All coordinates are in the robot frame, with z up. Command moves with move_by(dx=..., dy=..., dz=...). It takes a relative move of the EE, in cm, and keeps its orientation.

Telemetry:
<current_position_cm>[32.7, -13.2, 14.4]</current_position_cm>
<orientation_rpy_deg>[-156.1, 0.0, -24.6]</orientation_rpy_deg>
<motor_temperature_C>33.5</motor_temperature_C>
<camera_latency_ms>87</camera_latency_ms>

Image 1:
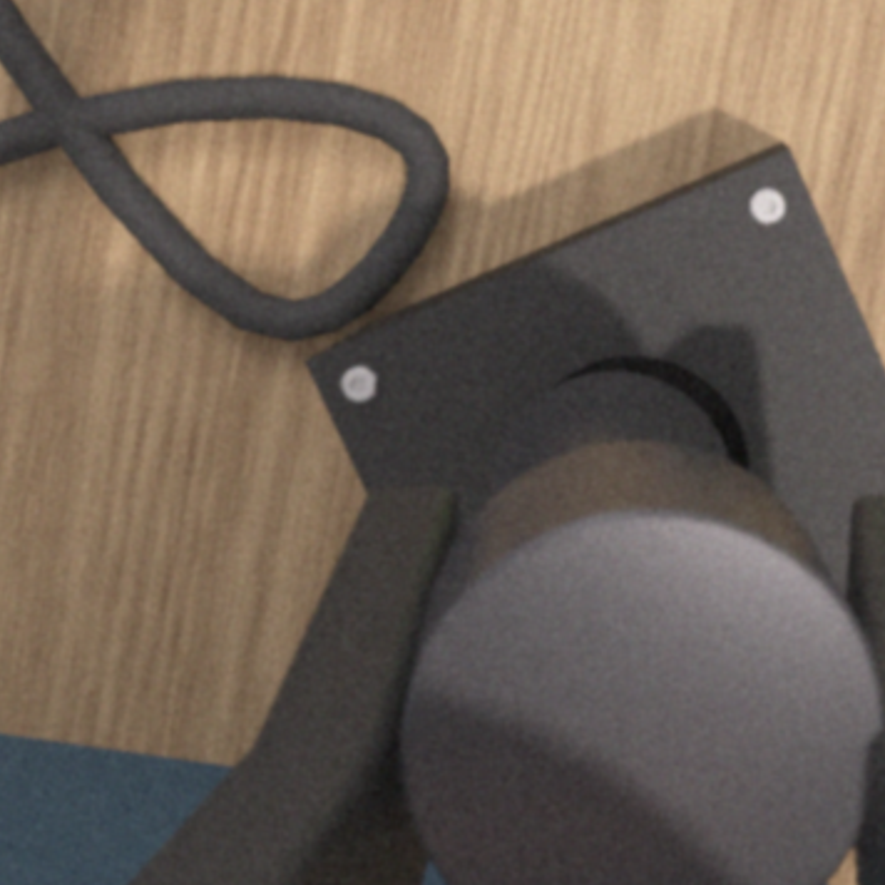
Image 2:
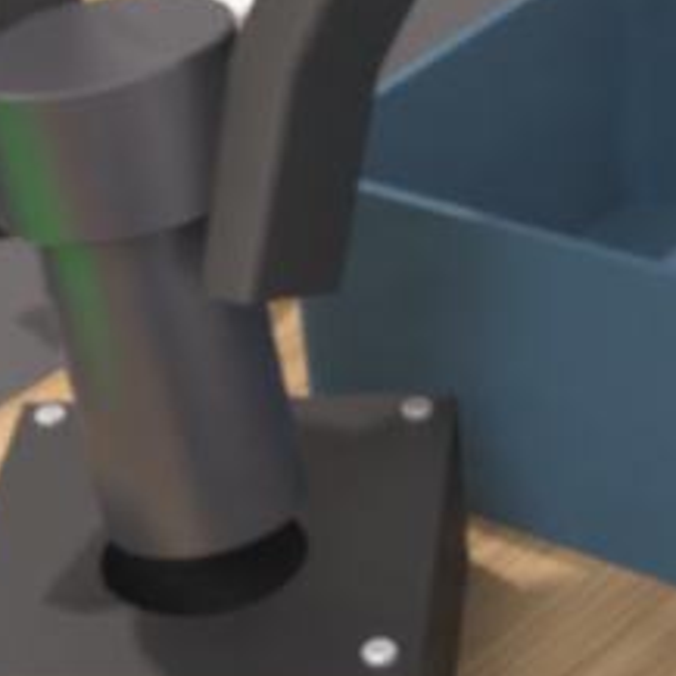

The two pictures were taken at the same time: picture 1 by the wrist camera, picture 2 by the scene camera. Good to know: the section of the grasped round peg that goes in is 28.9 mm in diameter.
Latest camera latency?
87 ms
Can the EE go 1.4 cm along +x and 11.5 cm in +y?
move_by(dx=1.4, dy=11.5, dz=0.0)
